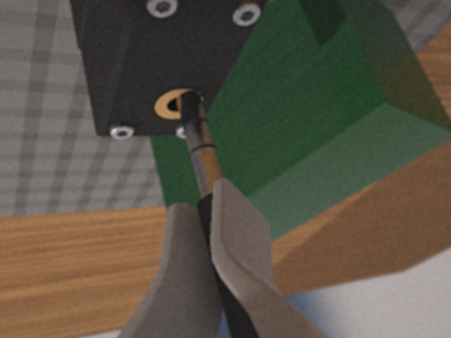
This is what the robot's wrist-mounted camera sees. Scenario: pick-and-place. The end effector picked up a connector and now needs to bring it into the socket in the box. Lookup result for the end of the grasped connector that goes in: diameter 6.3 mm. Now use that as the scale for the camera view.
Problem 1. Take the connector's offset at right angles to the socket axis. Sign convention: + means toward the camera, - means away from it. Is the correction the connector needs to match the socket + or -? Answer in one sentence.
The correction is -.
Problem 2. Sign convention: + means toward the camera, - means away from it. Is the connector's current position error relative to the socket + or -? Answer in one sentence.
The error is +.
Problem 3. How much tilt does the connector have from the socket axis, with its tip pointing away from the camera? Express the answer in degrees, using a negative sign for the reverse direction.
1
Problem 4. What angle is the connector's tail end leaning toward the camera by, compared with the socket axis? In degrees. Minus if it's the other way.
1
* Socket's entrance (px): [179, 104]
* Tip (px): [187, 96]
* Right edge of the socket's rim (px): [191, 100]
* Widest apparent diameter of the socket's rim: 26 px
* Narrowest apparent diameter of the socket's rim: 15 px
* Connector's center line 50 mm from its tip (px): [240, 284]
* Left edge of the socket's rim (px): [166, 107]
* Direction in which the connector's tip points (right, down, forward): [-0.26, -0.88, 0.40]
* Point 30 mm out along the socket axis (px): [207, 208]
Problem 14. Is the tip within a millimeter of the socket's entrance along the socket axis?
Yes
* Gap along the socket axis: 0.2 mm
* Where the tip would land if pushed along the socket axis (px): [187, 95]
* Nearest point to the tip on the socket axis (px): [179, 104]
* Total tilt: 1 degree
